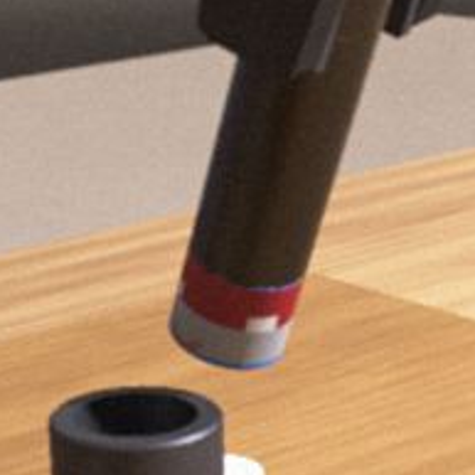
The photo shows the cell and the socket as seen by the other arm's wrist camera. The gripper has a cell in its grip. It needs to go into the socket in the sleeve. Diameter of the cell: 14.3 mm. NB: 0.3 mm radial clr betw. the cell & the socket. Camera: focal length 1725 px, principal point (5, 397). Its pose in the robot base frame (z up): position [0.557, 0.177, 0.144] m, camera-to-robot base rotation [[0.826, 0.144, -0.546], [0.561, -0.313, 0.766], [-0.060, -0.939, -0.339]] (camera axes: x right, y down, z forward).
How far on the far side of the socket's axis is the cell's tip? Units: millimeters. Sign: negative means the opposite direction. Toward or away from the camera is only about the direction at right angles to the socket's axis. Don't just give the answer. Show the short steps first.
Lower end at (225, 336), socket at (135, 414)
Gap along the axis ≈ 4.9 mm
Pushed straight in, it lands at (225, 374)
Its miss has a component of 36.8 px away from the camera
Scale that way ≈ 2.85 px/mm
Offset = 36.8 / 2.85 = 12.9 mm
Final answer: 12.9
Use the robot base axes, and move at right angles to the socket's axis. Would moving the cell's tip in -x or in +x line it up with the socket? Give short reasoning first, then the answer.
Move right ≈ -10.9 mm, along [0.87, 0.49, 0.00]
Move away from the camera ≈ -12.9 mm, along [-0.49, 0.87, 0.00]
x: -10.9 × 0.87 + -12.9 × -0.49 = -3.2 mm
Final answer: -x
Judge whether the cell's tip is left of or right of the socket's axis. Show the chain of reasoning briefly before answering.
Lower end at (225, 336), socket at (135, 414)
Gap along the axis ≈ 4.9 mm
Pushed straight in, it lands at (225, 374)
Its miss has a component of 91.2 px right
Scale that way ≈ 8.38 px/mm
Offset = 91.2 / 8.38 = 10.9 mm
Final answer: Right
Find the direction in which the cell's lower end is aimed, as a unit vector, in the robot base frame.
[-0.34, 0.13, -0.93]
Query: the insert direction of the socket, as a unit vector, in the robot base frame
[0.00, 0.00, -1.00]
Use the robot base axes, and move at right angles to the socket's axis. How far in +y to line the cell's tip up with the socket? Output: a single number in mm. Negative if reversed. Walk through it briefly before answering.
Move right ≈ -10.9 mm, along [0.87, 0.49, 0.00]
Move away from the camera ≈ -12.9 mm, along [-0.49, 0.87, 0.00]
y: -10.9 × 0.49 + -12.9 × 0.87 = -16.6 mm
Final answer: -16.6
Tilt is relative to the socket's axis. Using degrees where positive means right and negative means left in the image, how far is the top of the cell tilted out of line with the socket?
13°
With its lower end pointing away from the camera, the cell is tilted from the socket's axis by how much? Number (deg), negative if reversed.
17
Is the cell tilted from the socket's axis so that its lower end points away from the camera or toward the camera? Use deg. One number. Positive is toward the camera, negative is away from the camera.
-17
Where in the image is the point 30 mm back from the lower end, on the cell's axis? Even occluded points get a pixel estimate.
(286, 121)
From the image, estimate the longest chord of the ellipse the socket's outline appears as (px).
127 px
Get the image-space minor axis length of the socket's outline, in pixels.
44 px
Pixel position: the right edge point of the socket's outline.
(199, 412)
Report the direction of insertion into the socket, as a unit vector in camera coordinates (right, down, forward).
[0.06, 0.94, 0.34]
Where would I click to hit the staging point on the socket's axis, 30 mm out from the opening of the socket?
(126, 161)
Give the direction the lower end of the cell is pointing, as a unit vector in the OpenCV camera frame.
[-0.15, 0.78, 0.60]
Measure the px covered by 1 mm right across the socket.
8.6
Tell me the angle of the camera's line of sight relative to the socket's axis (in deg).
69 degrees
